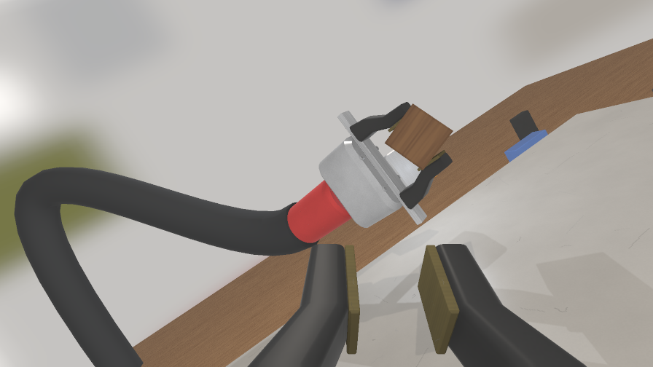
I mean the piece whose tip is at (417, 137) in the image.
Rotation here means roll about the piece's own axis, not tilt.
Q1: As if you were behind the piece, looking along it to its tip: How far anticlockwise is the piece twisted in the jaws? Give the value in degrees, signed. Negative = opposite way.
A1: -18
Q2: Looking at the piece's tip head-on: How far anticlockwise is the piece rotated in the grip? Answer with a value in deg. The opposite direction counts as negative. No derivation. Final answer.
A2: 18
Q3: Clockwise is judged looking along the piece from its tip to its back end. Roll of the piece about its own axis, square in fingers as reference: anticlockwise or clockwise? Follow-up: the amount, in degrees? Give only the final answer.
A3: 18 deg anticlockwise
